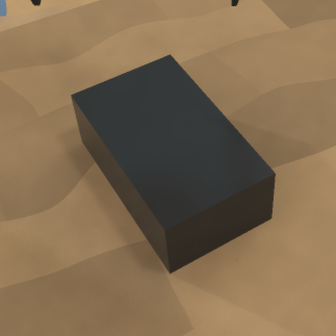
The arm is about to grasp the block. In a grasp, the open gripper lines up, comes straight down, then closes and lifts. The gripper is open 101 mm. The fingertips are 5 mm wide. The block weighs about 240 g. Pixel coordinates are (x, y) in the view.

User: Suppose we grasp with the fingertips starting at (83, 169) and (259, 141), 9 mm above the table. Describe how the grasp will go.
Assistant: It's held firmly, and lifts cleanly.
